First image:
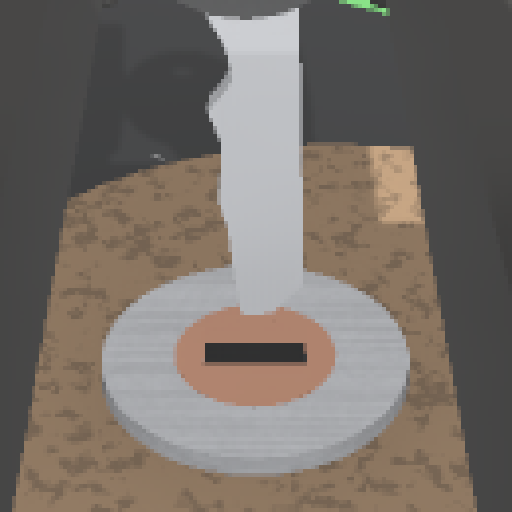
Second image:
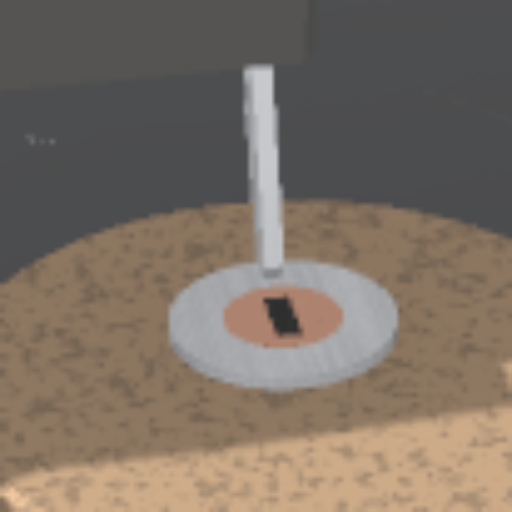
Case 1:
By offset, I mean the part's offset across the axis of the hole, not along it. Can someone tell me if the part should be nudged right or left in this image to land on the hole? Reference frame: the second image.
It should be nudged right.
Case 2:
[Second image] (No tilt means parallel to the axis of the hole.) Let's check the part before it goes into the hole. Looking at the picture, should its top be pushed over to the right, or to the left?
Right
